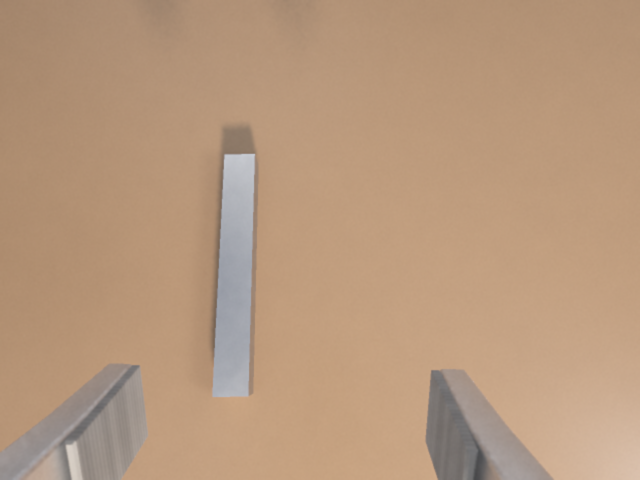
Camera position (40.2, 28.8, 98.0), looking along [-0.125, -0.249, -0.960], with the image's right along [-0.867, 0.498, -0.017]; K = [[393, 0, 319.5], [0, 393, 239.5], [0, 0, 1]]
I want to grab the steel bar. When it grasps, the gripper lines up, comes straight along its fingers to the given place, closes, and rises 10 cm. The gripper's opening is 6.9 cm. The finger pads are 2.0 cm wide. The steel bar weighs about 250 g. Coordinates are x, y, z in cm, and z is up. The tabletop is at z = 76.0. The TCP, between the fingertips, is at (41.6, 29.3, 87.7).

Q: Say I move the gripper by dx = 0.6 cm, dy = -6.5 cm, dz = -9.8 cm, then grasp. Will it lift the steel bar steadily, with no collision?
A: No.
